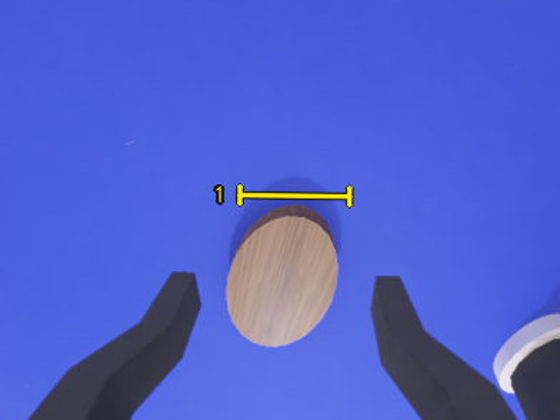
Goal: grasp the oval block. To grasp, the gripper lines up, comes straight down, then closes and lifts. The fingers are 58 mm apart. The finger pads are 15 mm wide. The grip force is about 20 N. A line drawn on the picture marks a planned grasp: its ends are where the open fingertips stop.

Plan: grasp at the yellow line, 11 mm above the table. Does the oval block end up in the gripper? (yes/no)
no
